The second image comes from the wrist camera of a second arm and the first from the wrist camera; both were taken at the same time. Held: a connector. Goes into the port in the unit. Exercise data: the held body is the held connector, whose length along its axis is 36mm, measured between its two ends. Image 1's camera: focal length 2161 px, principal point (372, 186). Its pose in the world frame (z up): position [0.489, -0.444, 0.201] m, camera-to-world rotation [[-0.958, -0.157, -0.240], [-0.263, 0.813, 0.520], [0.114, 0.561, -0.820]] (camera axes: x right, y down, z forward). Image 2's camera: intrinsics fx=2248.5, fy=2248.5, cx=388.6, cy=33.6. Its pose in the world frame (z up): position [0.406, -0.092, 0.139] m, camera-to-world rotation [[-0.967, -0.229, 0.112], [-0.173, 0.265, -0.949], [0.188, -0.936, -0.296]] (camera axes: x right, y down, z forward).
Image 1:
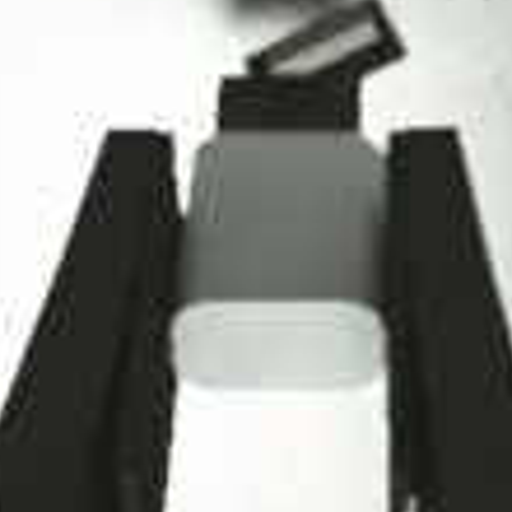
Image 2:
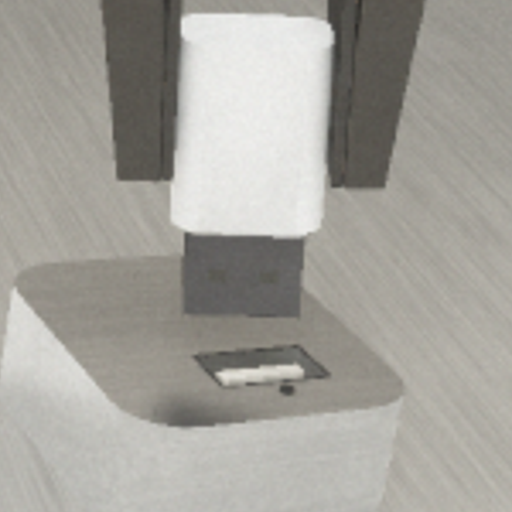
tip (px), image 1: (291, 100)
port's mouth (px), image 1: (325, 57)
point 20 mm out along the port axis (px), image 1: (345, 168)
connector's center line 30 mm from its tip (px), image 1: (280, 303)
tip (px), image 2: (239, 303)
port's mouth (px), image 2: (261, 366)
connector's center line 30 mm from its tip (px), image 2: (254, 76)
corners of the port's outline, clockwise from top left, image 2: (196, 356), (297, 347), (326, 375), (223, 385)
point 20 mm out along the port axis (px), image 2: (290, 217)
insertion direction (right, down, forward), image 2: [-0.19, 0.94, 0.30]
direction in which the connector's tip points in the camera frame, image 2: [-0.08, 0.93, 0.37]
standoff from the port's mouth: 8.0 mm
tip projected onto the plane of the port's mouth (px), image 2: (229, 361)
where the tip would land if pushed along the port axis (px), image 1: (284, 58)
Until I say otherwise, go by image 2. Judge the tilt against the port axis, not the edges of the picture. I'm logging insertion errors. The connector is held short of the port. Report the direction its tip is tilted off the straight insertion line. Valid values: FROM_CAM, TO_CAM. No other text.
FROM_CAM
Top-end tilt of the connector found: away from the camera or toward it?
The top end is tilted 4° toward the camera.
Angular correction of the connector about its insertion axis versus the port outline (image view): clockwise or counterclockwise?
counterclockwise
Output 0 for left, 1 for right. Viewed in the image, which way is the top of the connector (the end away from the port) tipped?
0
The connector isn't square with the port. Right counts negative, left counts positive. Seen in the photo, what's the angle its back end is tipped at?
6°
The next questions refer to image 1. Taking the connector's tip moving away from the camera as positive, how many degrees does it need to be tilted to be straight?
3°
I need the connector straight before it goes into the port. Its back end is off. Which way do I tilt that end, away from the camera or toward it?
Toward the camera.
